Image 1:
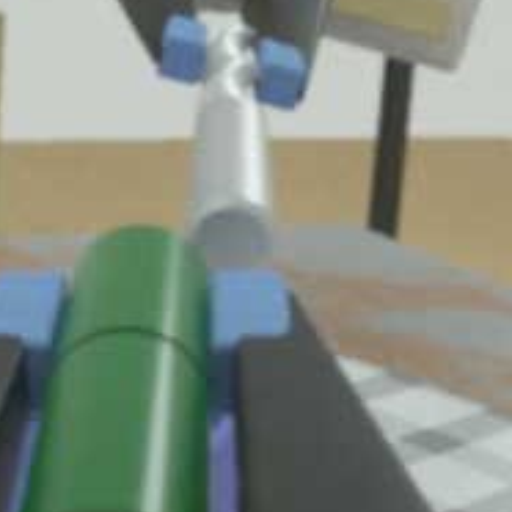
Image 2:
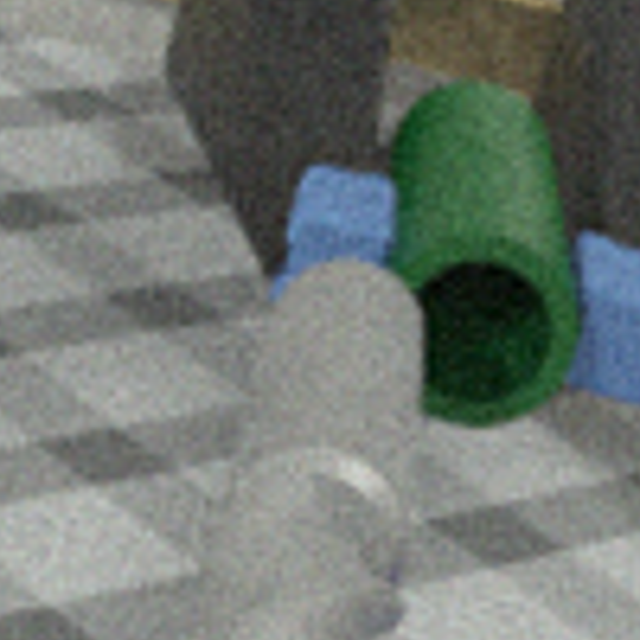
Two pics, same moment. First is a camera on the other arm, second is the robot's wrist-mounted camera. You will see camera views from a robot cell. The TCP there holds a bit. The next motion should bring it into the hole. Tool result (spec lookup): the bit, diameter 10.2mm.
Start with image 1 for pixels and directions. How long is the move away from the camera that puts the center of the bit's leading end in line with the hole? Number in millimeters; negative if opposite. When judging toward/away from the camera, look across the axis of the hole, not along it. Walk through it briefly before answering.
Image 1: leading end at (230, 242), hole at (141, 288)
Image 2: leading end at (346, 331), hole at (477, 331)
Let g be the gap along the axis, d the offset away from image 1's camera, and s the offset to the right in image 1
s ≈ 9.3 mm
In image 1 it looks 6.2 mm out along the axis: 0.38 g - 0.92 d + 0.08 s = 6.2
In image 2 it looks -0.5 mm out along the axis: 0.27 g + 0.92 d - 0.27 s = -0.5
Solving: g = 11.5 mm, d = -1.2 mm
Answer: +1.2

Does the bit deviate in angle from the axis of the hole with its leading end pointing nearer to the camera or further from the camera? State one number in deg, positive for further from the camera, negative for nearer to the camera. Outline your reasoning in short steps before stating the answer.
Leading end at (230, 242)
50 mm back along its center line: (231, 118)
If it were straight, that would be at (224, 121)
The difference has a component of 3.5 px nearer to the camera
At about 6.65 px/mm, that's 3.5 / 6.65 = 0.5 mm
Its rear end leans asin(0.5 / 50) = 1° that way, so its leading end points further from the camera
Answer: +1

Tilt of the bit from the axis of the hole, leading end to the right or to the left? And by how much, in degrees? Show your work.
Leading end at (230, 242)
50 mm back along its center line: (231, 118)
If it were straight, that would be at (224, 121)
The difference has a component of 6.0 px to the right
At about 6.9 px/mm, that's 6.0 / 6.9 = 0.9 mm
Its rear end leans asin(0.9 / 50) = 1° that way, so its leading end points to the left
Answer: left, 1 degree
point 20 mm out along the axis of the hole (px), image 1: (149, 223)
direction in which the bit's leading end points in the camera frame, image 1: [-0.02, 0.35, -0.94]
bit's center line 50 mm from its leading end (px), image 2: (306, 585)
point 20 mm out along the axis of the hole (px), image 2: (481, 417)
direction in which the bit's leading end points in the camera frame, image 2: [-0.01, -0.35, 0.94]
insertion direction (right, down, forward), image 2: [-0.02, -0.37, 0.93]
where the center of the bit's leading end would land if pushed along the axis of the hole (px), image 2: (350, 286)
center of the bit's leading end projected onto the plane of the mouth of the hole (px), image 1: (232, 281)

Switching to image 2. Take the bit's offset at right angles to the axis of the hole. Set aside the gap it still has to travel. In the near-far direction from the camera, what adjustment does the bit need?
Move it farther from the camera.
